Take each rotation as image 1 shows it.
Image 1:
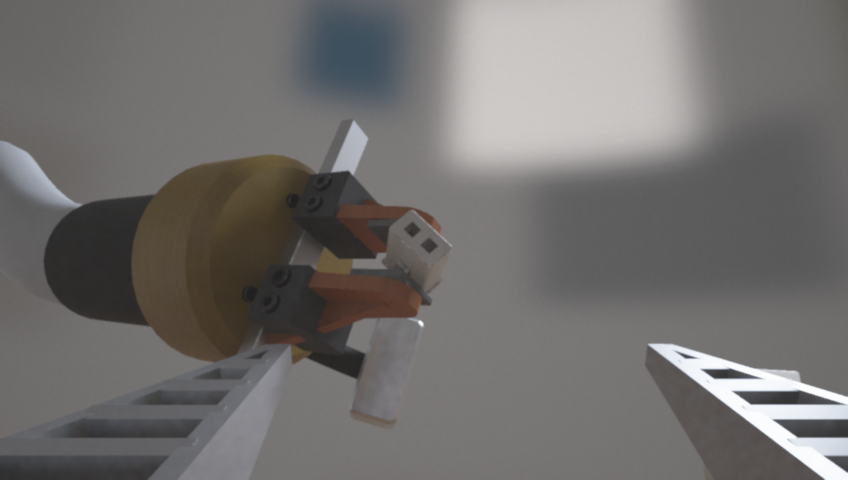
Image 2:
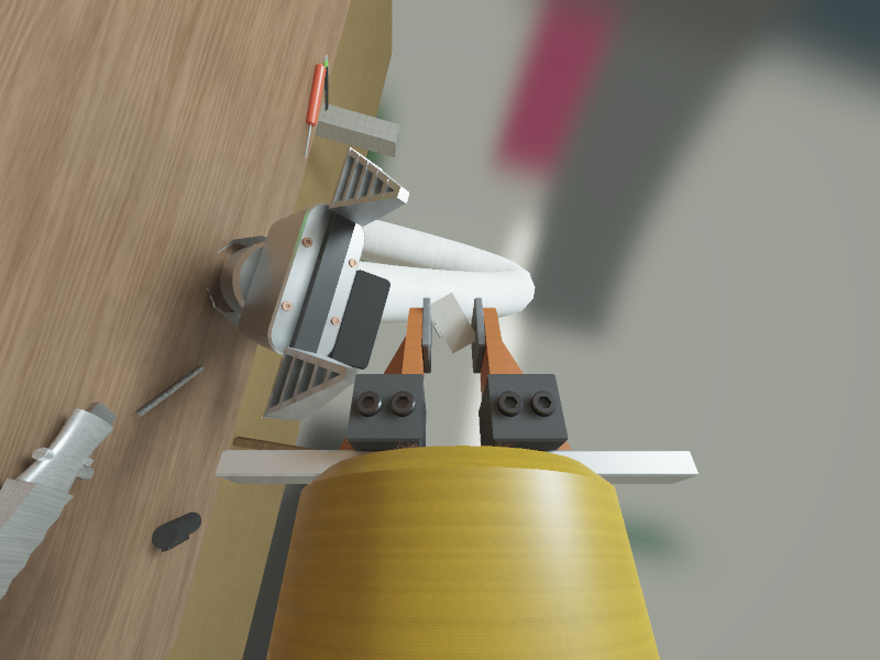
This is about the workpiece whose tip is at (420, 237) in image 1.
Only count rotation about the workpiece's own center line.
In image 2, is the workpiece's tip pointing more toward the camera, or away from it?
Away

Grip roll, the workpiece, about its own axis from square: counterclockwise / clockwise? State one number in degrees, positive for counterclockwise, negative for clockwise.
-29.4

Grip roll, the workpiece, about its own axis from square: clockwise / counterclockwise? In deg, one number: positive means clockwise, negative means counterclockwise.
29.4
